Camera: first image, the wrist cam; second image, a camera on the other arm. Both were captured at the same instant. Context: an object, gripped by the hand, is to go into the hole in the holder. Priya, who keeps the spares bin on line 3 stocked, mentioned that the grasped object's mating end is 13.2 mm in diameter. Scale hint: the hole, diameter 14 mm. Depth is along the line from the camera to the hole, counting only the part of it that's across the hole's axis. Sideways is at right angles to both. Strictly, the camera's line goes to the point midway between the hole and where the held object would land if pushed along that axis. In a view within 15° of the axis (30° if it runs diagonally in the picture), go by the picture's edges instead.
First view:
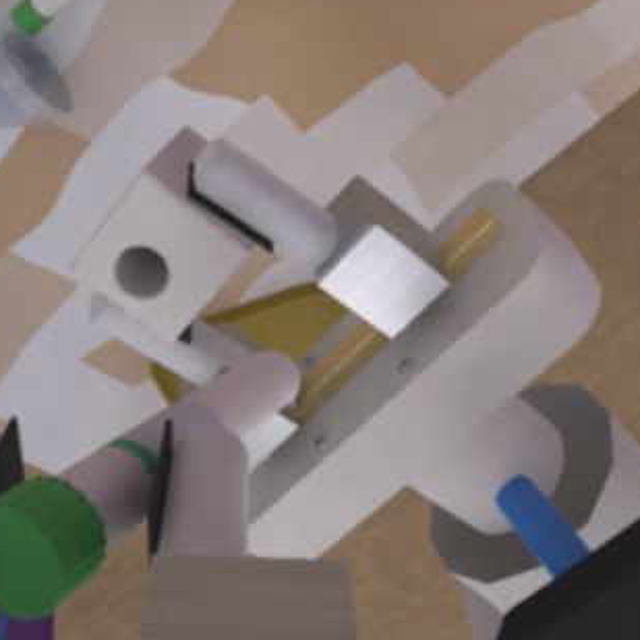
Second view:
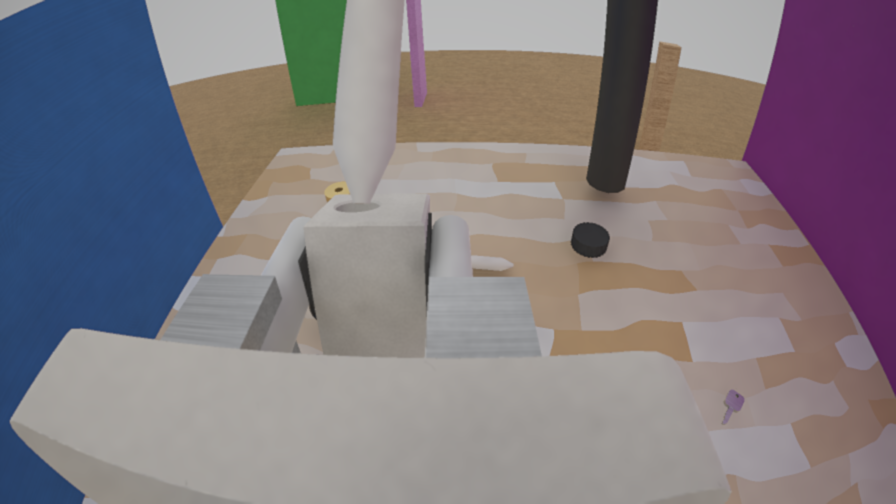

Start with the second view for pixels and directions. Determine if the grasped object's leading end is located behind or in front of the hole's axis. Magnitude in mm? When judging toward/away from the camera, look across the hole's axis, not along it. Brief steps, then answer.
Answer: The second view: tip at (361, 203), hole at (357, 205)
The first view: tip at (289, 366), hole at (140, 273)
Let g be the gap along the axis, d the offset away from the second view's camera, and s the offset to the right in the second view
s ≈ 1.1 mm
In the second view it looks 0.3 mm out along the axis: 0.97 g + 0.26 d = 0.3
In the first view it looks 41.8 mm across the axis (right is positive): -0.99 d - 0.15 s = 41.8
Solving: g = 11.7 mm, d = -42.4 mm
Final answer: 42.4 mm in front
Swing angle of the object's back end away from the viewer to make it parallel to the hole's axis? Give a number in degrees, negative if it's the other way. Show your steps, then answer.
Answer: If it were straight, the object would be seen about 75° from end-on
It's seen about 93° from end-on
Its back end leans 93 - 75 = 18° away from the viewer, so its tip points toward the viewer
Final answer: -18
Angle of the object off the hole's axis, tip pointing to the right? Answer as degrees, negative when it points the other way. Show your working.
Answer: Tip at (361, 203)
30 mm back along its center line: (369, 67)
If it were straight, that would be at (355, 56)
The difference has a component of 14.7 px to the right
At about 4.85 px/mm, that's 14.7 / 4.85 = 3.0 mm
Its back end leans asin(3.0 / 30) = 6° that way, so its tip points to the left
Final answer: -6
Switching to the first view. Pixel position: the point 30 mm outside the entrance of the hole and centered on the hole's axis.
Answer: (106, 324)
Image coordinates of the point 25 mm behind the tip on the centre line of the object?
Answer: (251, 393)
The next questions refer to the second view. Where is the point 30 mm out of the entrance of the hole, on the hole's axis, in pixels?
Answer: (352, 109)
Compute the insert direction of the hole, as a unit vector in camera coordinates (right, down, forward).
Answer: [0.00, 0.93, 0.38]
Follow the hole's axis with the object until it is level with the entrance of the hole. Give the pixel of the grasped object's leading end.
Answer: (365, 256)
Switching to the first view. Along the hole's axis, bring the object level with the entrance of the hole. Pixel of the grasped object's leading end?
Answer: (294, 345)
